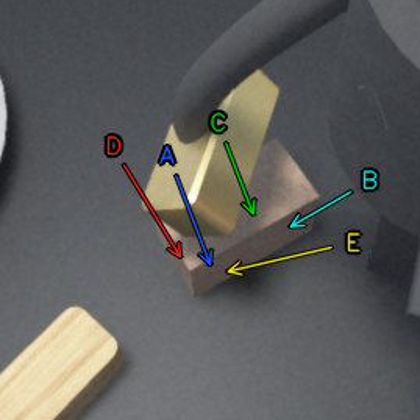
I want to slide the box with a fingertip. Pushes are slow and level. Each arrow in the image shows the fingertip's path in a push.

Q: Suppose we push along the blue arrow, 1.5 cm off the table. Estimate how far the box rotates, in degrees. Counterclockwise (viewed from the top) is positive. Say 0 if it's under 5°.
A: 54
